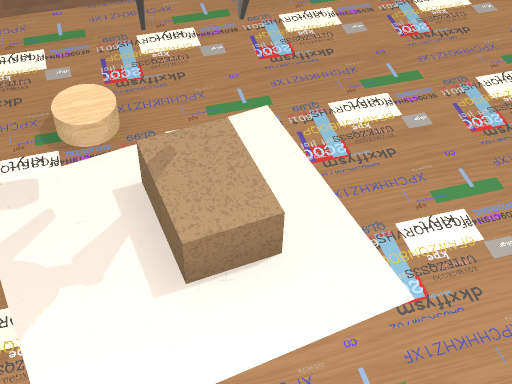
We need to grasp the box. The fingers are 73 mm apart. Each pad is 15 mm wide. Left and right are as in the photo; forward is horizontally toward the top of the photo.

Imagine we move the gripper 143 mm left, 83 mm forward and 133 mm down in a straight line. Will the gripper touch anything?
No
